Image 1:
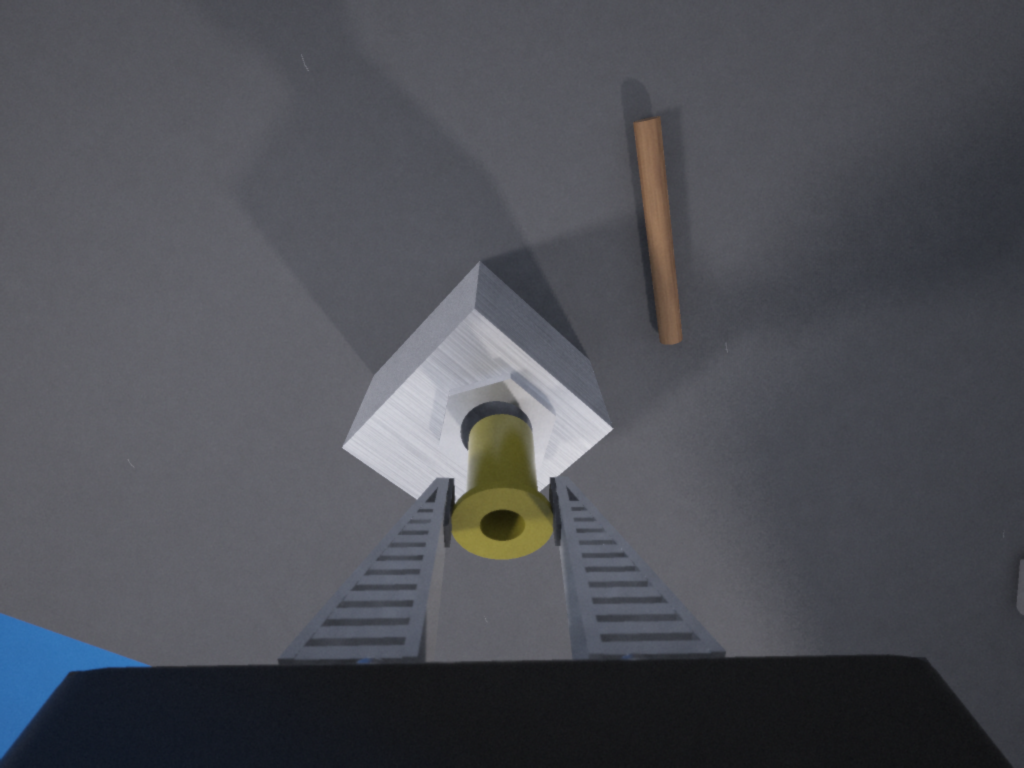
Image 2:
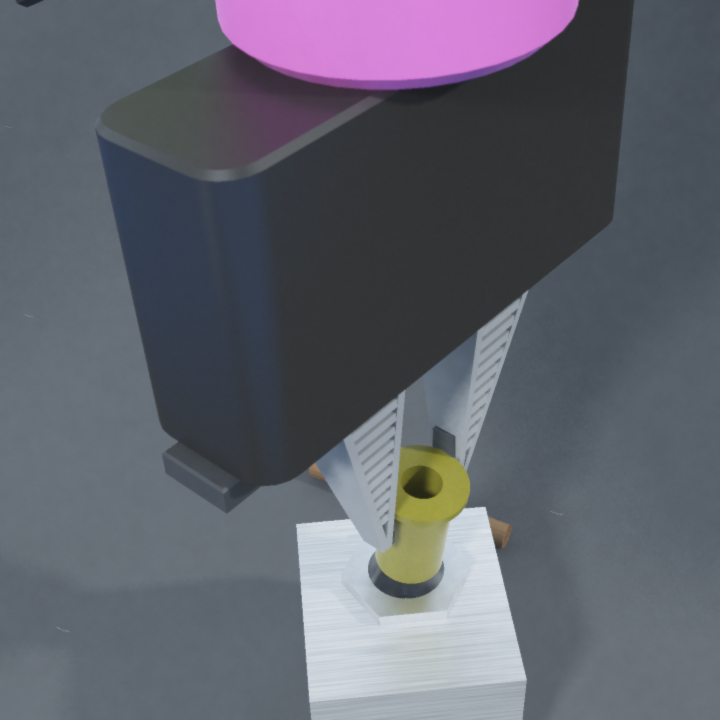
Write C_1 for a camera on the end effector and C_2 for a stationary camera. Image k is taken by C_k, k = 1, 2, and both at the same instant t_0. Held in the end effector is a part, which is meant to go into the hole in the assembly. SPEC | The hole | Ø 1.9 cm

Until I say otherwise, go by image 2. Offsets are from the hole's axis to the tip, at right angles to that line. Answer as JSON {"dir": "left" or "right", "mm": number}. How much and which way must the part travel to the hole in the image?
{"dir": "left", "mm": 1}
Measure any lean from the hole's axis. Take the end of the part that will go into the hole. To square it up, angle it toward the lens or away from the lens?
Toward the lens
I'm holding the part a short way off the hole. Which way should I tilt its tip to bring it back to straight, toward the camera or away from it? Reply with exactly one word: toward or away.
toward
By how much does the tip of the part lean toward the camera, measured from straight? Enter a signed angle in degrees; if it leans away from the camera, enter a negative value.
-5°
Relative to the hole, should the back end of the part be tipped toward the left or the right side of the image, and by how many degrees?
Toward the left side, 6 degrees
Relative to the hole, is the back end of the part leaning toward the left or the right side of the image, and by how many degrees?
Toward the right side, 6 degrees
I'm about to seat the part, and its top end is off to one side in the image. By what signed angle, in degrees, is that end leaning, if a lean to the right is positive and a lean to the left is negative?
6°
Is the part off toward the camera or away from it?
away
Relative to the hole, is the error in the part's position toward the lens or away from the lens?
Away from the lens
